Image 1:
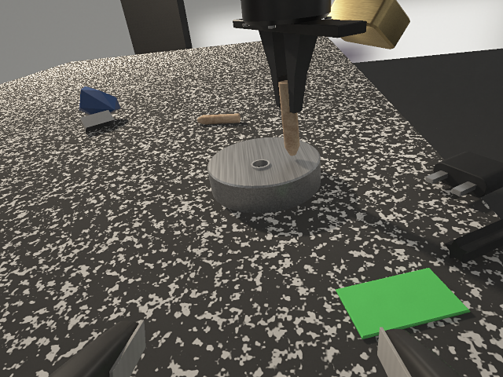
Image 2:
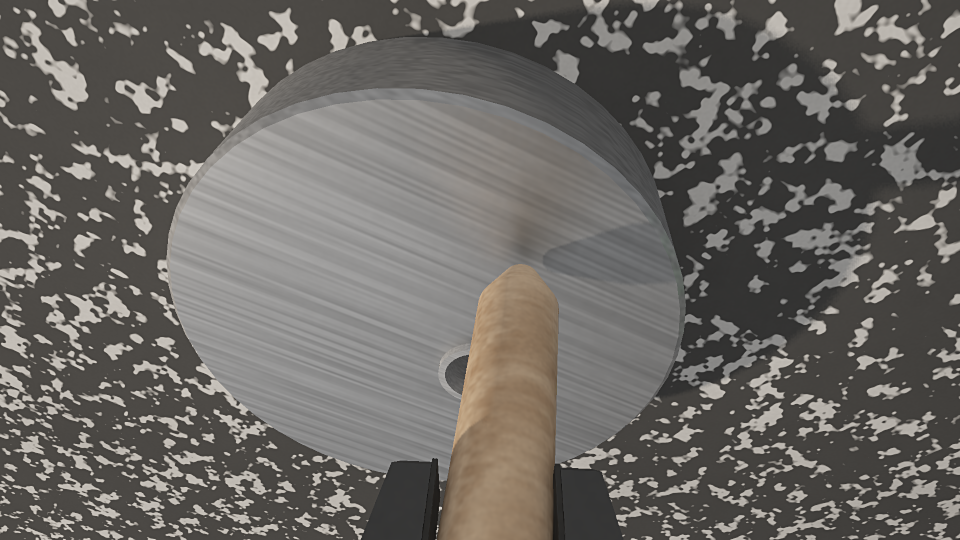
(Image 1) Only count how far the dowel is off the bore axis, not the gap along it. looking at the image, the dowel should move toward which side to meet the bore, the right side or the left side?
the left side
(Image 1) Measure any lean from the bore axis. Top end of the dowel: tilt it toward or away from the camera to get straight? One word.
toward
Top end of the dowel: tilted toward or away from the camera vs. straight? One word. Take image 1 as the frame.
away
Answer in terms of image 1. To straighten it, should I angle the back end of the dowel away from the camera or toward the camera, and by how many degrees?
Toward the camera, 2 degrees
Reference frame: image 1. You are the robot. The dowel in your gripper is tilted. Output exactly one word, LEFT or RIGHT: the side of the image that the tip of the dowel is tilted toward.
RIGHT
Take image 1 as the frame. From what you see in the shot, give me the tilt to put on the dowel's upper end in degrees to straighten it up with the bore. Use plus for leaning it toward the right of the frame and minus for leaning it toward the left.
2°
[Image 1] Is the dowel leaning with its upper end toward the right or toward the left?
Its upper end is leaning toward the left.
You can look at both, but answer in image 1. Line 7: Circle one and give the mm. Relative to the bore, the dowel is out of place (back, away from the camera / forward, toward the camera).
Back, away from the camera, 7.5 mm
